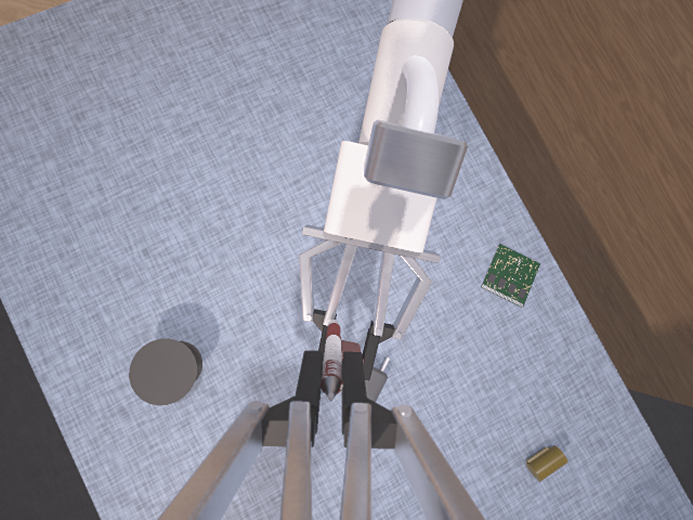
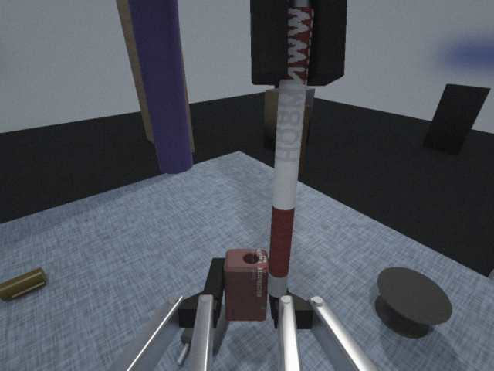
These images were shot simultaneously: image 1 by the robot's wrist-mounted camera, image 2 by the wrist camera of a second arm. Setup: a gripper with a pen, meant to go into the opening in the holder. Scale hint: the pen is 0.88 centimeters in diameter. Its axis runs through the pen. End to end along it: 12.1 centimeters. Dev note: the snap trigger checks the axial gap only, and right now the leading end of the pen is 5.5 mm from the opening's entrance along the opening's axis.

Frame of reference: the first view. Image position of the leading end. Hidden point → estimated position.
(334, 325)

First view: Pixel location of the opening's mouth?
(341, 367)

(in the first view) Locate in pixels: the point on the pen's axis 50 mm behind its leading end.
(333, 344)

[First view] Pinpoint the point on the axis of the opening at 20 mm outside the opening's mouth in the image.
(341, 377)

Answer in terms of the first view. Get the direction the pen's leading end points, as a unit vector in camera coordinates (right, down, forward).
[-0.04, -0.05, 1.00]

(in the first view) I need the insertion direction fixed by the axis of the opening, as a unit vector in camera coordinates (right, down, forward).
[-0.04, -0.05, 1.00]

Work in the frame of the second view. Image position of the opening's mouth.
(251, 257)

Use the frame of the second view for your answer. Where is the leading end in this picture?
(276, 291)

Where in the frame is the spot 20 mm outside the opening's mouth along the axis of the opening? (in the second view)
(251, 228)

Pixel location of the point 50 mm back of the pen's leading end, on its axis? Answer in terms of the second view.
(284, 191)

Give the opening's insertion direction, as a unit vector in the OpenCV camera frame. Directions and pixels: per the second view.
[-0.02, 0.92, 0.38]

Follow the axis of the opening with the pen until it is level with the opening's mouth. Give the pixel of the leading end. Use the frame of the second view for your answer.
(276, 300)

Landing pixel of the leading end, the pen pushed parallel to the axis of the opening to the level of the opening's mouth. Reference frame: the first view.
(334, 323)

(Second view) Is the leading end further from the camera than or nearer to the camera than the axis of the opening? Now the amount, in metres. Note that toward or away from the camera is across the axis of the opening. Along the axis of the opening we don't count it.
nearer, 0.030 m

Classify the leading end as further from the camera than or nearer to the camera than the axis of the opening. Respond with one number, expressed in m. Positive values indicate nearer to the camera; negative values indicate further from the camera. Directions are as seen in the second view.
+0.030

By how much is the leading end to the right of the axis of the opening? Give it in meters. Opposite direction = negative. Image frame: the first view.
-0.005

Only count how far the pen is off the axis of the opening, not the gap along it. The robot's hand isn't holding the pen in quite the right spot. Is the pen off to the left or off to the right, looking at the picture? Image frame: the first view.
It's off to the left.
